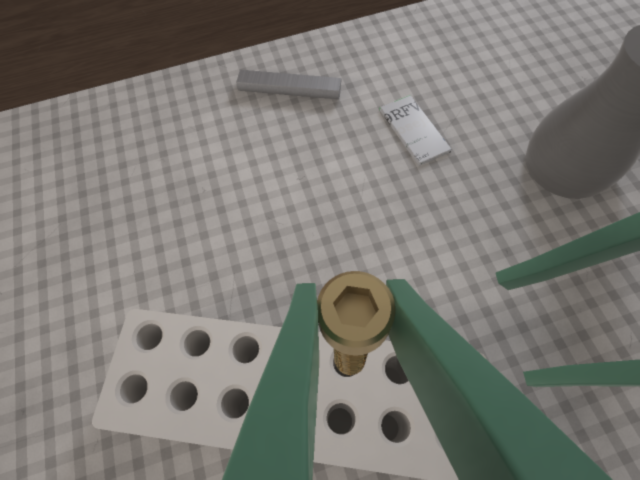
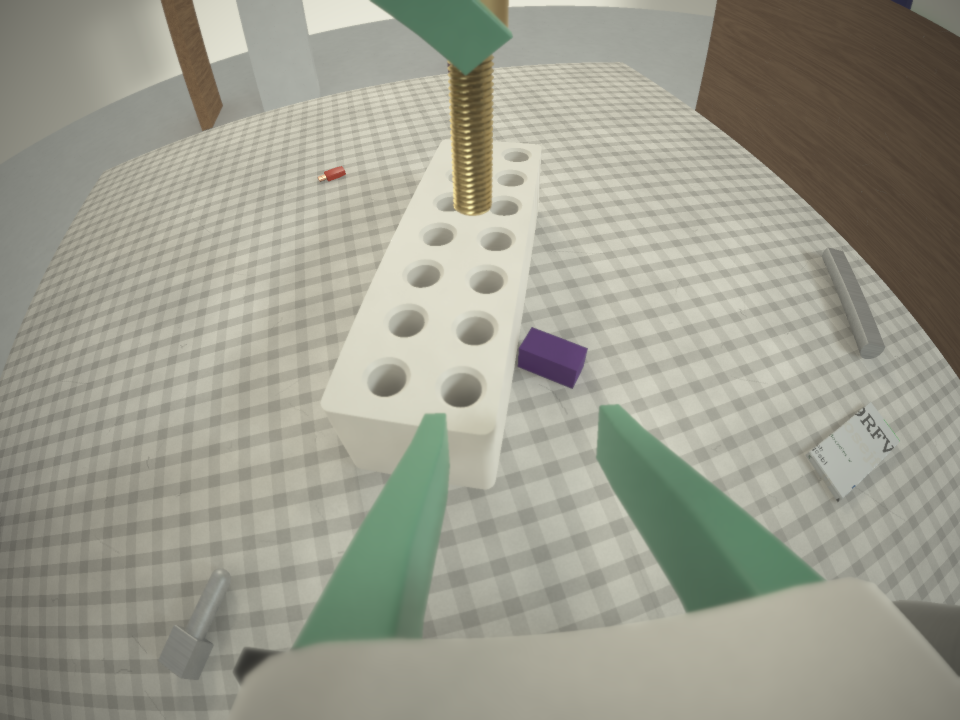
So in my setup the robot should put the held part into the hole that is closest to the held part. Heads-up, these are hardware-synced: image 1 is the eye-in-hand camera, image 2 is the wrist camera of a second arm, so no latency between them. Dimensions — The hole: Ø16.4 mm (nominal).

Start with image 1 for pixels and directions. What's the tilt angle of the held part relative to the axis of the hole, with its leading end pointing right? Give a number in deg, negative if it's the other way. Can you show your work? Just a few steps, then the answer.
Leading end at [350, 358]
50 mm back along its center line: [352, 335]
If it were straight, that would be at [354, 338]
The difference has a component of 1.6 px left
At about 2.56 px/mm, that's 1.6 / 2.56 = 0.6 mm
Its top leans asin(0.6 / 50) = 1° that way, so its leading end points right
Final answer: +1

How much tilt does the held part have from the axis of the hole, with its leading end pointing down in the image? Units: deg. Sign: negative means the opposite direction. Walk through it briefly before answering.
Leading end at [350, 358]
50 mm back along its center line: [352, 335]
If it were straight, that would be at [354, 338]
The difference has a component of 2.9 px up in the image
At about 2.57 px/mm, that's 2.9 / 2.57 = 1.1 mm
Its top leans asin(1.1 / 50) = 1° that way, so its leading end points down in the image
Final answer: +1

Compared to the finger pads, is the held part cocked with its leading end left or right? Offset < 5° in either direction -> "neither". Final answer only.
neither

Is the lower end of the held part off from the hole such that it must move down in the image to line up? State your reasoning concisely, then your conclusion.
Leading end at [350, 358], hole at [346, 362]
Gap along the axis ≈ 41.7 mm
Pushed straight in, it lands at [347, 370]
Its miss has a component of 8.2 px down in the image
Scale that way ≈ 1.76 px/mm
Offset = 8.2 / 1.76 = 4.7 mm
Final answer: no
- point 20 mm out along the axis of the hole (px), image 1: [347, 356]
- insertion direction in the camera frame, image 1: [0.04, 0.43, 0.90]
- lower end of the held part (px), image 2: [472, 206]
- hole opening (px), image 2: [486, 278]
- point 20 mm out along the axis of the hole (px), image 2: [485, 245]
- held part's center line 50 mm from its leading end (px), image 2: [471, 92]
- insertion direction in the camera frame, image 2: [0.02, 0.61, 0.80]
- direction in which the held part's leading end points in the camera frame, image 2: [0.00, 0.61, 0.79]
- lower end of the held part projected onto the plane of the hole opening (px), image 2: [476, 279]
